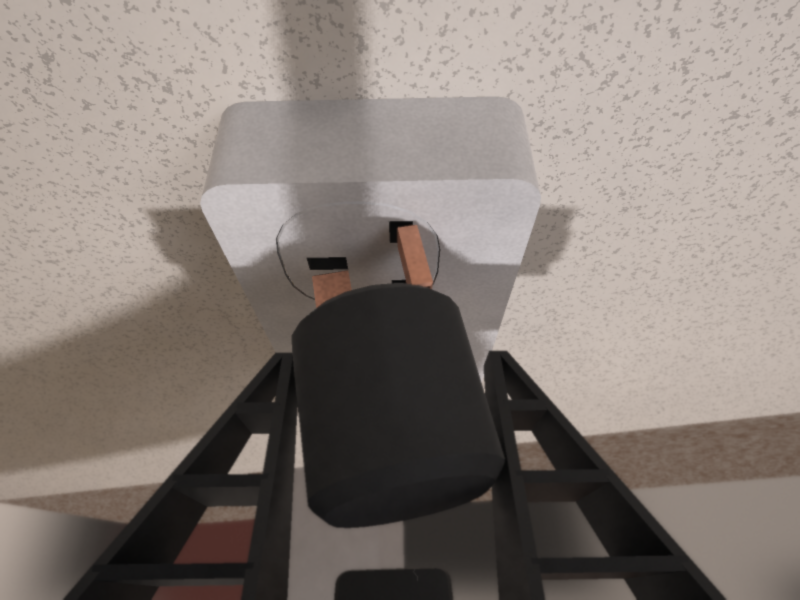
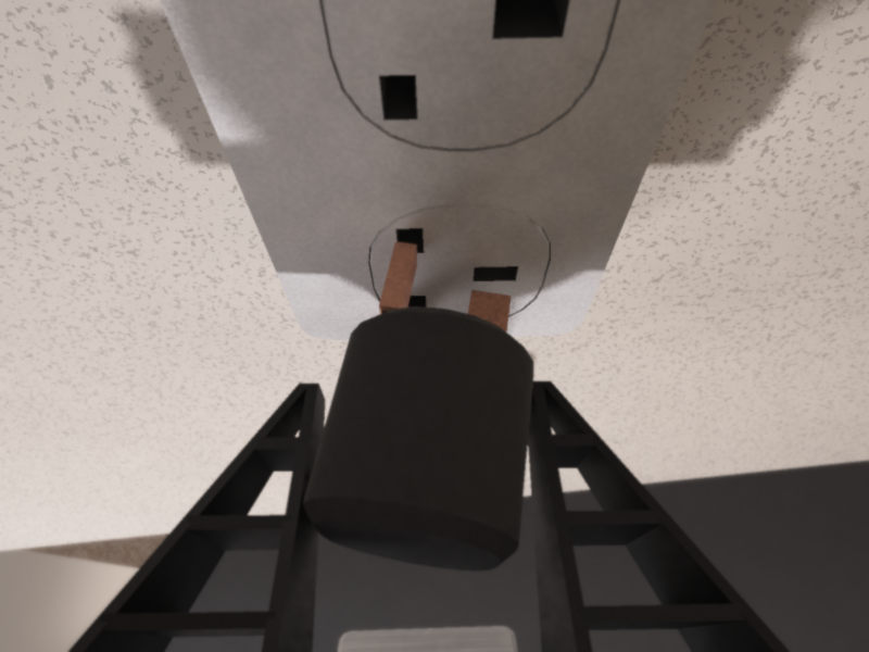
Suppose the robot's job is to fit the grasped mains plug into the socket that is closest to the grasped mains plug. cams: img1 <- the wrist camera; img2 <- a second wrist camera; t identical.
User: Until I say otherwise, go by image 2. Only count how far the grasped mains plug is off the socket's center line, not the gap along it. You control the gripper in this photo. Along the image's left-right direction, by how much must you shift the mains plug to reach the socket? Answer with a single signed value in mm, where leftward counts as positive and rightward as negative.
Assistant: -1.1 mm
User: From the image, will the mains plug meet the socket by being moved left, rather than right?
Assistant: No
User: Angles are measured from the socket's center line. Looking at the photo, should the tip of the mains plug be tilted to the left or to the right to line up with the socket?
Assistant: To the left.
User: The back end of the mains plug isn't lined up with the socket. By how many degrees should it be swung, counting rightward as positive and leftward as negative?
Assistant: +10.5°
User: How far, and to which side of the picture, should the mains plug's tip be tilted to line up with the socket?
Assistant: 10.5° to the left
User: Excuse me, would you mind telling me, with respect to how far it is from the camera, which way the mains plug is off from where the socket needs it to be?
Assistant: Too far from the camera
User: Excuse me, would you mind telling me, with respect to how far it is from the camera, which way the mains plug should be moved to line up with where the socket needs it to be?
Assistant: Nearer the camera
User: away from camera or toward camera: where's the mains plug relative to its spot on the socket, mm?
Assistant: away from camera, 1.2 mm
